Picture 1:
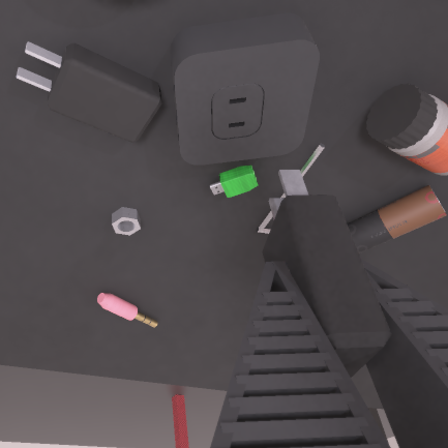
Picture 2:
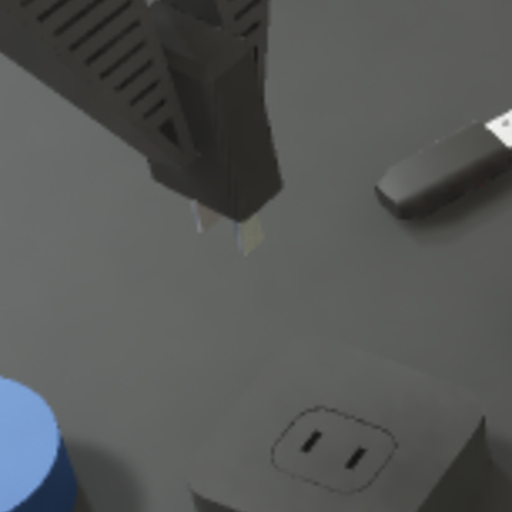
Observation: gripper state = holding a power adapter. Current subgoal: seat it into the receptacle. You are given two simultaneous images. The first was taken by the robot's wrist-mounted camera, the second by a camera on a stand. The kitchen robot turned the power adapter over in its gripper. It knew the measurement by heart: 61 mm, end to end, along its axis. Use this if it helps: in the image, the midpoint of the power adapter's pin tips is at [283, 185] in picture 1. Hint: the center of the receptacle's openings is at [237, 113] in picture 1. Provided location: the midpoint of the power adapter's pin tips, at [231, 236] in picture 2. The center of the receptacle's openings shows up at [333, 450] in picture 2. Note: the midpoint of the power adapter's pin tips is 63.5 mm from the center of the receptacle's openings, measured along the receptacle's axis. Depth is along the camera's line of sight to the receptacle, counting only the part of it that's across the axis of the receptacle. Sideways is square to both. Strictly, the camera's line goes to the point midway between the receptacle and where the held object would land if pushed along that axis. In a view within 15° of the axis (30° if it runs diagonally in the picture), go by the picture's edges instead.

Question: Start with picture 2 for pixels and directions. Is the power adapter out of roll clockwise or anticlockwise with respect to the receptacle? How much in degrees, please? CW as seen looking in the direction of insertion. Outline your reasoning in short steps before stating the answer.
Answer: Across its tip, its midline runs from [222, 244] to [240, 228]
Matched to the receptacle, that would run from [223, 245] to [238, 227]
So it's rolled about 8° clockwise
So: clockwise, 8 degrees
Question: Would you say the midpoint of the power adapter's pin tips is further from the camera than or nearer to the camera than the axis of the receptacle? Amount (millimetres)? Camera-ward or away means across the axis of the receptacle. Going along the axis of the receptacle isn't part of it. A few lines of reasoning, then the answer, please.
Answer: Picture 2: tip at [231, 236], receptacle at [333, 450]
Picture 1: tip at [283, 185], receptacle at [237, 113]
Let g be the gap along the axis, d the offset away from picture 2's camera, and s the offset to the right in picture 2
s ≈ -11.7 mm
In picture 2 it looks 53.1 mm out along the axis: 0.66 g + 0.75 d + 0.01 s = 53.1
In picture 1 it looks 26.0 mm out along the axis: 0.62 g - 0.36 d + 0.69 s = 26.0
Solving: g = 63.6 mm, d = 15.0 mm
So: further, 15.0 mm
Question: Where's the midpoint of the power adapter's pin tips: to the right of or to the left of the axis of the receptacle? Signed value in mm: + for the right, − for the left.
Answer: -11.7
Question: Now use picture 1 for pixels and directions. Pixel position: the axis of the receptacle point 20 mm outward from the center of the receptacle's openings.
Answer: [245, 142]
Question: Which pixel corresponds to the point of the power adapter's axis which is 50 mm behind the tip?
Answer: [328, 325]
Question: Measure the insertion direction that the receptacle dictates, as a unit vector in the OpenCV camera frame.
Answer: [-0.05, -0.80, 0.60]
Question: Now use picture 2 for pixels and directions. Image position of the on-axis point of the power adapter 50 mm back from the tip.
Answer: [190, 71]
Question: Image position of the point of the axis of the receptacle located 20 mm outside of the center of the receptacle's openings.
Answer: [321, 397]
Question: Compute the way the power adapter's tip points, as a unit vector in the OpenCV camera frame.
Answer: [-0.02, 0.62, 0.78]
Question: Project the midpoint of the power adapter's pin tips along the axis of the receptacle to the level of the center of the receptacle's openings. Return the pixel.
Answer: [275, 415]
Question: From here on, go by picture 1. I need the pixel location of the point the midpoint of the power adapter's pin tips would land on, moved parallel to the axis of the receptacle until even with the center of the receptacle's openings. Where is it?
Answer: [247, 73]
